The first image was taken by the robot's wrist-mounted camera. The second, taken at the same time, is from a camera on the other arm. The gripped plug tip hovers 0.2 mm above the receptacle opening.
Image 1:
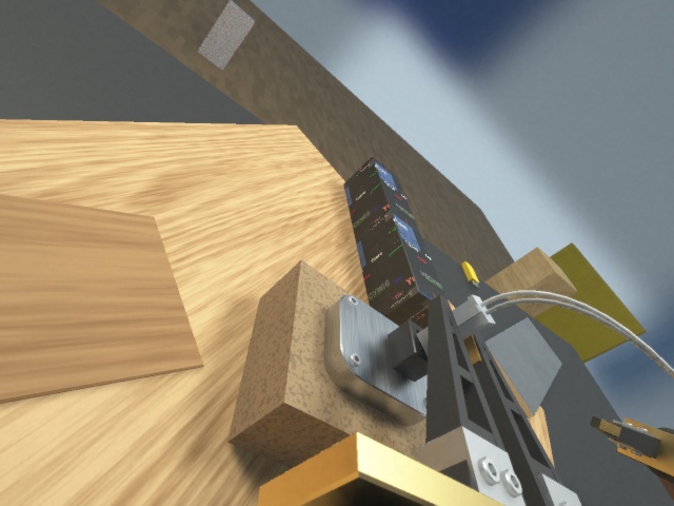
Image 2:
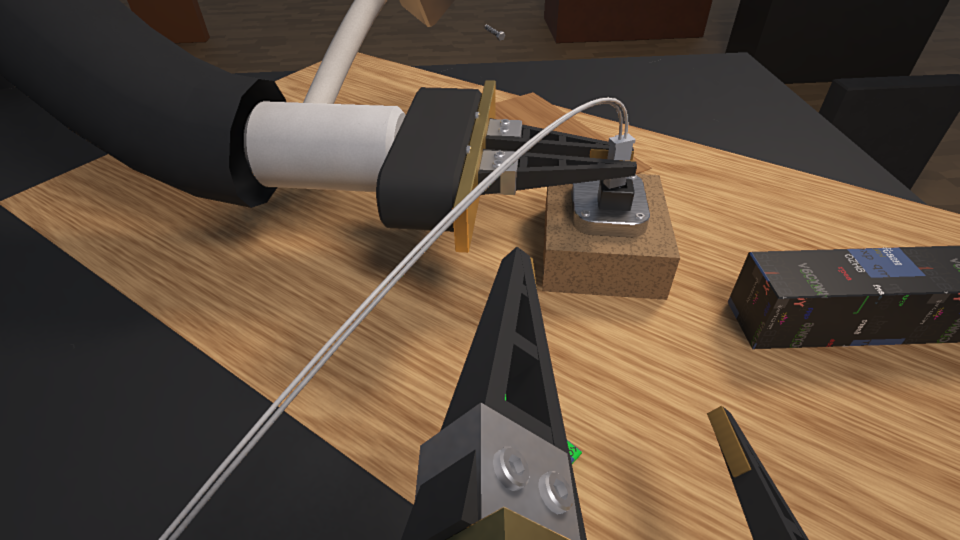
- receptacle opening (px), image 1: (423, 342)
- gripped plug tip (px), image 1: (425, 346)
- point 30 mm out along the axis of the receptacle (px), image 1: (494, 297)
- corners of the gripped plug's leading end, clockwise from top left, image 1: (415, 334), (423, 335), (434, 357), (427, 357)
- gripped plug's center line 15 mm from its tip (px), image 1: (459, 324)
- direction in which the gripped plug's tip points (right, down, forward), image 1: [-0.67, 0.59, 0.45]
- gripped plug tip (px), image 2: (614, 184)
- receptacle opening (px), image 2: (617, 184)
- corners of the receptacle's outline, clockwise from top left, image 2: (606, 180), (626, 181), (627, 188), (607, 187)
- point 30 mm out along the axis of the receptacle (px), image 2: (627, 129)
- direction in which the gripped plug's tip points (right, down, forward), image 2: [0.02, 0.74, 0.67]
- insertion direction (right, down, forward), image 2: [0.02, 0.74, 0.67]
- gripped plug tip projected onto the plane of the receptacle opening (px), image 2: (614, 184)
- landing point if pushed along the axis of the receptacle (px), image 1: (424, 346)
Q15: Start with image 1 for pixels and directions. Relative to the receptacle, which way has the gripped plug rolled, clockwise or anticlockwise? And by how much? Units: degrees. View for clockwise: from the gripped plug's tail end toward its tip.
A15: 27° anticlockwise
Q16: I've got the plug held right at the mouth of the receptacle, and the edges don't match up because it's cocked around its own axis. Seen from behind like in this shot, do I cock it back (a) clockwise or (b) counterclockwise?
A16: a
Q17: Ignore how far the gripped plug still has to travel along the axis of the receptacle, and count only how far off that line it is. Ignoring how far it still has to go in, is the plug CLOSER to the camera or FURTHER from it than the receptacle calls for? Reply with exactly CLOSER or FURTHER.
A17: CLOSER
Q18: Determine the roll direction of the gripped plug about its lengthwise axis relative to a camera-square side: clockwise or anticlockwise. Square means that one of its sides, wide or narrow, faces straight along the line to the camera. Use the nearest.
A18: clockwise
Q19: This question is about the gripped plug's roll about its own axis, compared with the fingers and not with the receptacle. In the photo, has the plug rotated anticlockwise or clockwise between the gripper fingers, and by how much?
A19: It has rotated 27° anticlockwise between the fingers.
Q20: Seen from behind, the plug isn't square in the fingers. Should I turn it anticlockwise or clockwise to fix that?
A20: clockwise
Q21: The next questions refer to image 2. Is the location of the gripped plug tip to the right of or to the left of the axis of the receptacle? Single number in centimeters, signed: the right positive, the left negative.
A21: -0.15
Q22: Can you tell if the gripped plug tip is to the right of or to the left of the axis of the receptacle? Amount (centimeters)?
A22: 0.15 cm left
